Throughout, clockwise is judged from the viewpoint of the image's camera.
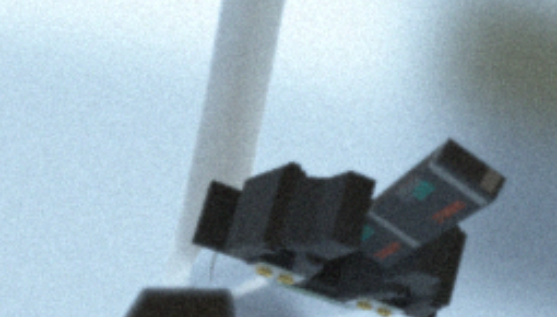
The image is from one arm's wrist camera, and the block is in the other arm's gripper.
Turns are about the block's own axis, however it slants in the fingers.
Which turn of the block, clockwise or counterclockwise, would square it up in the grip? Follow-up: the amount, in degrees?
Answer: 16 deg counterclockwise
